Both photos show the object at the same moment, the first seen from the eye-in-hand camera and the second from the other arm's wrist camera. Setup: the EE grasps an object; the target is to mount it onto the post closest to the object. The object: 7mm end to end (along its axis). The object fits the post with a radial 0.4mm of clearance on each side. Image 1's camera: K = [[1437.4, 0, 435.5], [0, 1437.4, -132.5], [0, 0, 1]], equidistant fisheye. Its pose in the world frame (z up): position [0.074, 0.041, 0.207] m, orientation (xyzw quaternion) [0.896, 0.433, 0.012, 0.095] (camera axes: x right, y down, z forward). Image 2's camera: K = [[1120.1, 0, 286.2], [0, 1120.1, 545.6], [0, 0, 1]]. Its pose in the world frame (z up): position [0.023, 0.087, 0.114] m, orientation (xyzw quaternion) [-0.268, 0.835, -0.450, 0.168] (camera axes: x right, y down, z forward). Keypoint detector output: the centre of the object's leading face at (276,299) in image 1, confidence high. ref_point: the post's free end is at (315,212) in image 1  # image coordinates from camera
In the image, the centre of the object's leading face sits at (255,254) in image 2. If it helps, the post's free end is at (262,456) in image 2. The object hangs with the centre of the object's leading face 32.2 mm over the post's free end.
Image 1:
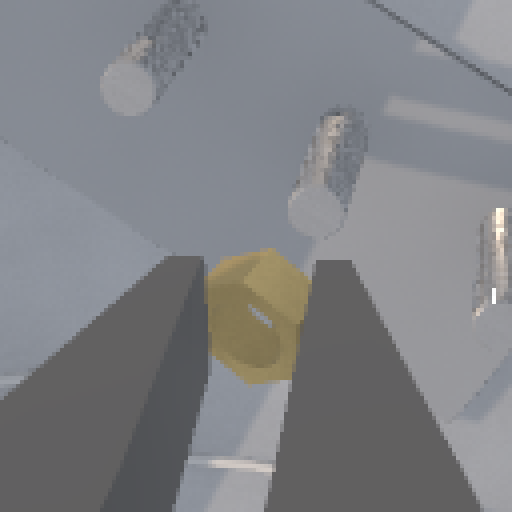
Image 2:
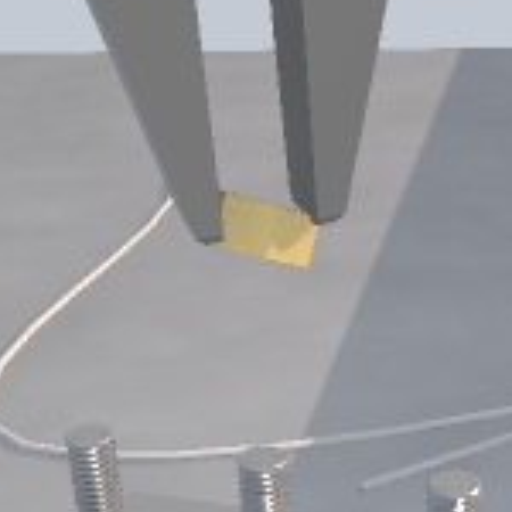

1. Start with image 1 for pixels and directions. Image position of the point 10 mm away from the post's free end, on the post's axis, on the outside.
(304,245)
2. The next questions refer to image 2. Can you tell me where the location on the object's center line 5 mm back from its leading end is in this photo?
(264,217)
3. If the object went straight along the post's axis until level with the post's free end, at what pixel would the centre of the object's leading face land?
(267,468)
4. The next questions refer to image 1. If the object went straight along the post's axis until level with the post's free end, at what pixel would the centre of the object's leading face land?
(316,186)
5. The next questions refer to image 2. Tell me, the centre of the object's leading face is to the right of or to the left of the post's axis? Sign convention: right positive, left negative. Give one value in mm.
0.6
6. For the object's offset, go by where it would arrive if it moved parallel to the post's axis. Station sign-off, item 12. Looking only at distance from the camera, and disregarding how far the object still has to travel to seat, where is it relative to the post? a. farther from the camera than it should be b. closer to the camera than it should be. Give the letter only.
b
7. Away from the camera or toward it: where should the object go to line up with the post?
Away from it
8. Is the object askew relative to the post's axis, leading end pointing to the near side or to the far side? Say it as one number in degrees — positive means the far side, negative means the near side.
-14.6
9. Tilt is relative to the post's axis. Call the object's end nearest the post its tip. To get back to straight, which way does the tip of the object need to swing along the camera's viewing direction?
Away from the camera
